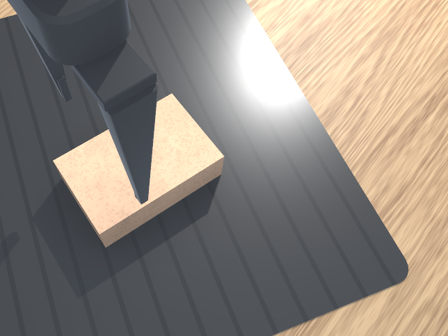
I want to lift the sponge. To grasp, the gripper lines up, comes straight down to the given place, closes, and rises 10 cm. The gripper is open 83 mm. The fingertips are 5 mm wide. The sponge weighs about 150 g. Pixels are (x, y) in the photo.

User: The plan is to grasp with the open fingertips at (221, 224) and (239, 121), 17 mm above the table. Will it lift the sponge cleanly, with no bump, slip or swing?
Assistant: No
